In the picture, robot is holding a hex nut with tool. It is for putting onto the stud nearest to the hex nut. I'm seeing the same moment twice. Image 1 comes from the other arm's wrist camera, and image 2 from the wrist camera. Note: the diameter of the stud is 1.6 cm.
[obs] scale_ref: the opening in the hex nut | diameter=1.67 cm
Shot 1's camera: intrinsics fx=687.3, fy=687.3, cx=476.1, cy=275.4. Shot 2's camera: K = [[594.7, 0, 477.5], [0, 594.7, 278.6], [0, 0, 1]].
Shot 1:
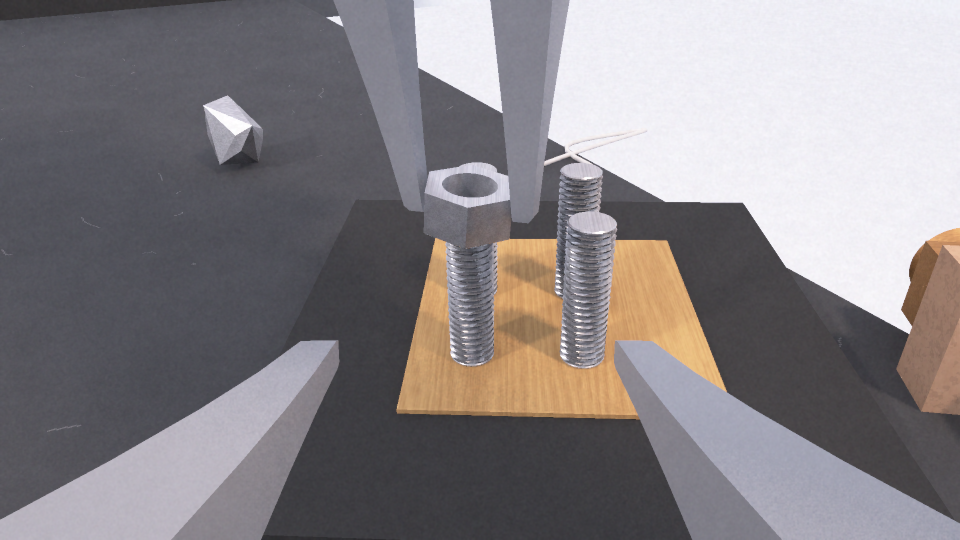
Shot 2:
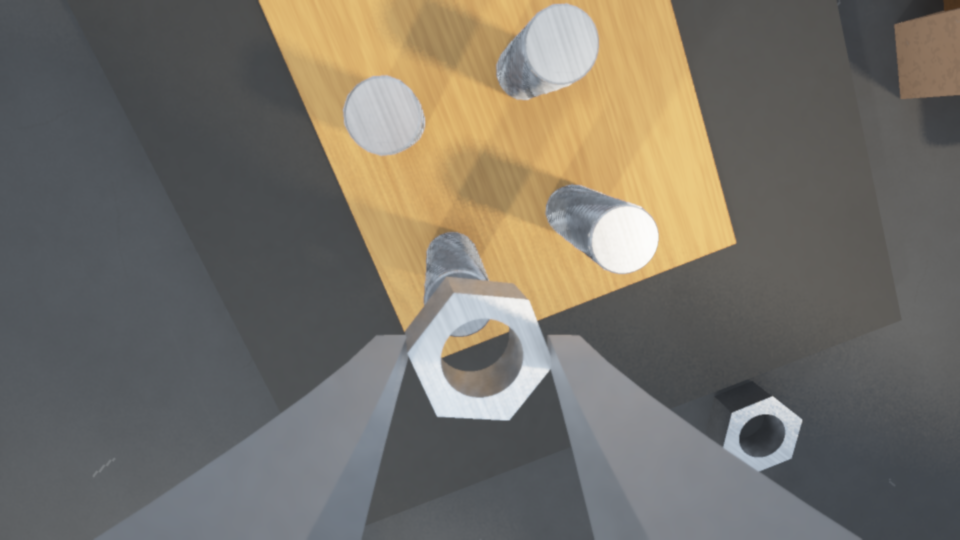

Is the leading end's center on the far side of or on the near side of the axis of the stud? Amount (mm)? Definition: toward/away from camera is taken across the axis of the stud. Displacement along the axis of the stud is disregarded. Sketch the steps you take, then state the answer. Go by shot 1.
Shot 1: leading end at (467, 225), stud at (469, 220)
Shot 2: leading end at (472, 336), stud at (459, 304)
Let g be the gap along the axis, d the offset away from shot 1's camera, and s the offset to the right in shot 1
s ≈ -0.5 mm
In shot 1 it looks -1.5 mm out along the axis: 0.9 g + 0.44 d = -1.5
In shot 2 it looks 7.2 mm out along the axis: 0.28 g - 0.92 d - 0.28 s = 7.2
Solving: g = 1.8 mm, d = -7.1 mm
=> near side, 7.1 mm

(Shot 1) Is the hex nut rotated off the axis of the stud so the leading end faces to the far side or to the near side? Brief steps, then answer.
If it were straight, the hex nut would be seen about 64° from end-on
It's seen about 61° from end-on
Its back end leans 64 - 61 = 3° to the near side, so its leading end points to the far side
=> far side

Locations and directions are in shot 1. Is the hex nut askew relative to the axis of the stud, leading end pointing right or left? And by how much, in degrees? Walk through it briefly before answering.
Leading end at (467, 225)
10 mm back along its center line: (469, 195)
If it were straight, that would be at (466, 195)
The difference has a component of 2.6 px right
At about 3.34 px/mm, that's 2.6 / 3.34 = 0.8 mm
Its back end leans asin(0.8 / 10) = 5° that way, so its leading end points left
=> left, 5°
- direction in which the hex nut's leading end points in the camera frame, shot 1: [-0.06, 0.84, 0.54]
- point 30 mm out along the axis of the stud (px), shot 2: (467, 353)
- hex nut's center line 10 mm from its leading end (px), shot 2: (479, 352)
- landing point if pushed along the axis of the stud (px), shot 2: (471, 333)
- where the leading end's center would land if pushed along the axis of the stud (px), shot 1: (467, 230)
